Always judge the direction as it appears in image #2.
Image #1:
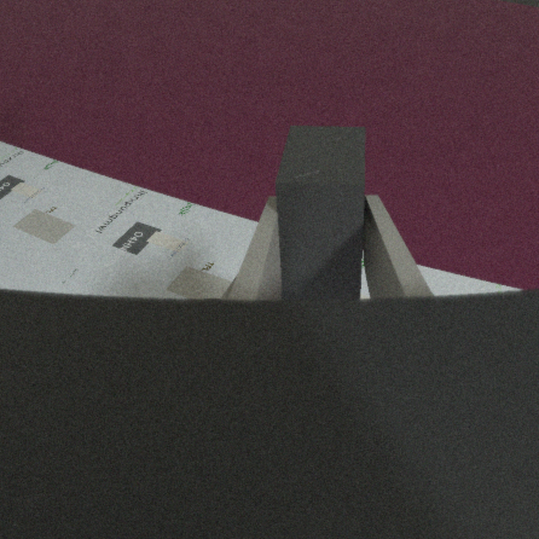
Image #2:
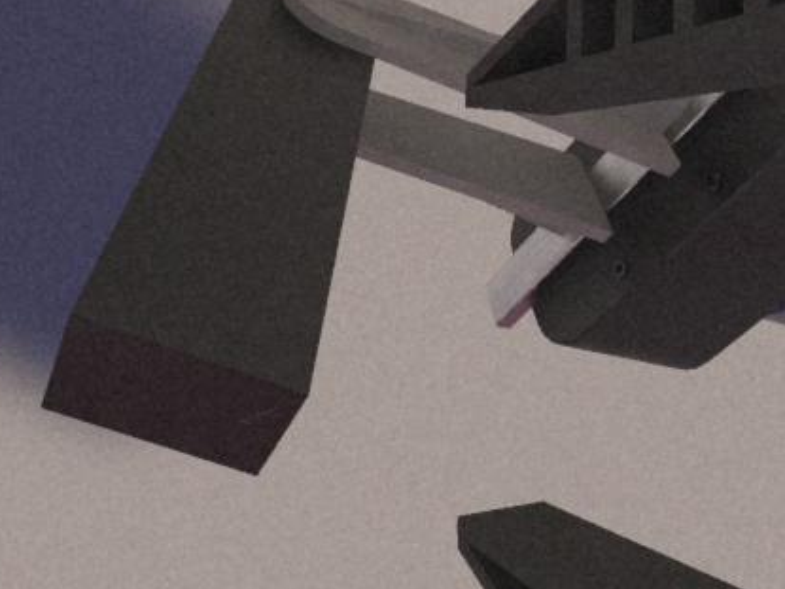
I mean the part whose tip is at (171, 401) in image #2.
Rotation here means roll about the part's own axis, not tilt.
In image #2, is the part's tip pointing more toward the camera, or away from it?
Toward
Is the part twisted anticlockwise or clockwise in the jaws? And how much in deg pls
Anticlockwise, 5°
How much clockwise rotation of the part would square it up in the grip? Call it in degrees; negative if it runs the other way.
5
